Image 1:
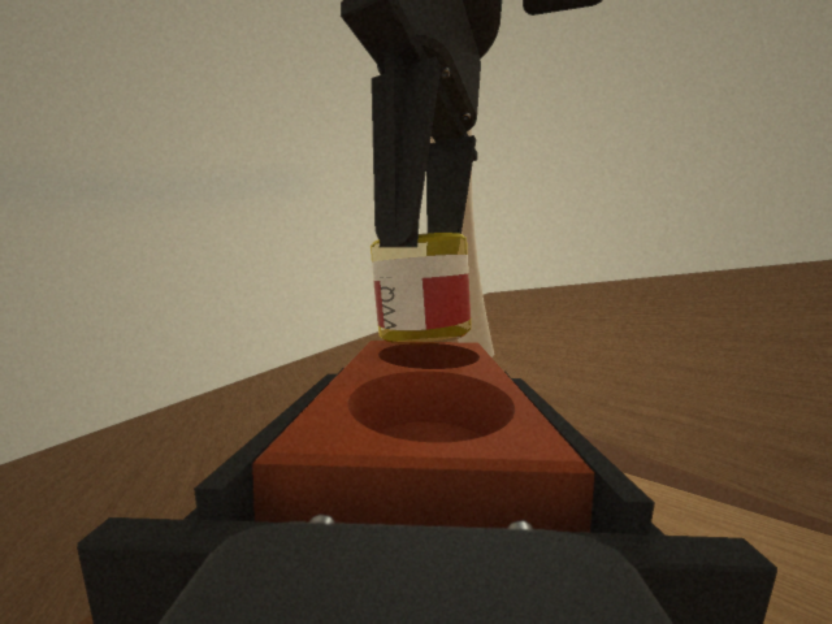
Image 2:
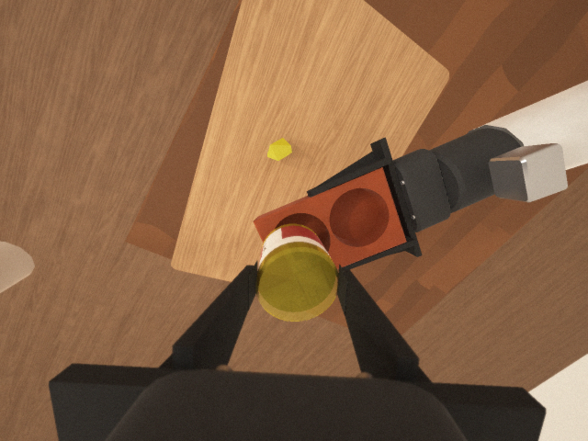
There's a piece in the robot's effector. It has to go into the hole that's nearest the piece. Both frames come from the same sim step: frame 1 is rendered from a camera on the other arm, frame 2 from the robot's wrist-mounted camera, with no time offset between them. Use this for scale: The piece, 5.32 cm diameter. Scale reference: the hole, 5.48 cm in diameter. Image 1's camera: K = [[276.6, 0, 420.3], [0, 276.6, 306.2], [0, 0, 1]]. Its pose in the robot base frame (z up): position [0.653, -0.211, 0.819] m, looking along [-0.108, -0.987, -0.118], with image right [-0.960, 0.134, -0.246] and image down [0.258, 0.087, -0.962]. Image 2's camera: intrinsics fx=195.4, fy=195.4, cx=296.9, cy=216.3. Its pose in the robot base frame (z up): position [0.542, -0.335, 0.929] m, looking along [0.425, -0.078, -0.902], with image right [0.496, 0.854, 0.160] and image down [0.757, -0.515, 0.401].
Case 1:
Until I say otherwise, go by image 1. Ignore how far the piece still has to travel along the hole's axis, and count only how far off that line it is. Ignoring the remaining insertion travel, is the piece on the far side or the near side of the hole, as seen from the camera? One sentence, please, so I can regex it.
It is on the far side.
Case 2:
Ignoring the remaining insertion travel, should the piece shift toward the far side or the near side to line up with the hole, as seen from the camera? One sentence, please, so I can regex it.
It should shift toward the near side.
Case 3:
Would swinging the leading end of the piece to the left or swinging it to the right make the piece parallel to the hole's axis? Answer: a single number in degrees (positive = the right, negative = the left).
-5.3
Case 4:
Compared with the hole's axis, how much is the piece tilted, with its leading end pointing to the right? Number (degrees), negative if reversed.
+5.3
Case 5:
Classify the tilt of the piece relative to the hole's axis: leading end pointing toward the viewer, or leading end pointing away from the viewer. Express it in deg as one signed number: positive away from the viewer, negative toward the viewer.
+3.1
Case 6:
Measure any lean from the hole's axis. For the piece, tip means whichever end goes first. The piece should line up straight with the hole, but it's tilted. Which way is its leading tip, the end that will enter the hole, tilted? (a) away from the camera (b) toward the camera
a
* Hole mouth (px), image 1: (428, 353)
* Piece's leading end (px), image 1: (425, 333)
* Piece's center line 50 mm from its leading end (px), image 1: (418, 245)
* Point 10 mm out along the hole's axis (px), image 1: (429, 335)
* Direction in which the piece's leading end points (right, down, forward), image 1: [0.08, 0.99, 0.14]
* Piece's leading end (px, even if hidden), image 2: (291, 251)
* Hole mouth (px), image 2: (300, 242)
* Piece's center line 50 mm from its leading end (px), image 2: (298, 285)
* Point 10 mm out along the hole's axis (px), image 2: (301, 245)
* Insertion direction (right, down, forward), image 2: [-0.02, -0.19, 0.98]
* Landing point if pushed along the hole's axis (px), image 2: (292, 248)
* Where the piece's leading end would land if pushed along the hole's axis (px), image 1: (424, 349)
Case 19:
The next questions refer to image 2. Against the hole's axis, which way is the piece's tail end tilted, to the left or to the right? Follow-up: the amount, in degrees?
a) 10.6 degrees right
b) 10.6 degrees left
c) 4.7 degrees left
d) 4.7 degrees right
d
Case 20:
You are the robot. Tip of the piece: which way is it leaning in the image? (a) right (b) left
b
